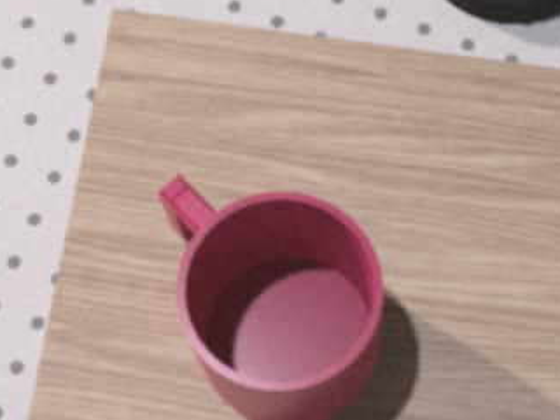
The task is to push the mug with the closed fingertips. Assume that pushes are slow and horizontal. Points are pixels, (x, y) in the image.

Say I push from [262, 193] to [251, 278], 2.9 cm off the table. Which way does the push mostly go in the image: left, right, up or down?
down

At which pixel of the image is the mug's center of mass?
[276, 310]

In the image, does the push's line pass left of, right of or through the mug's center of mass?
Left of it

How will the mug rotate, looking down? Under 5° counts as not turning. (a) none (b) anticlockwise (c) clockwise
b
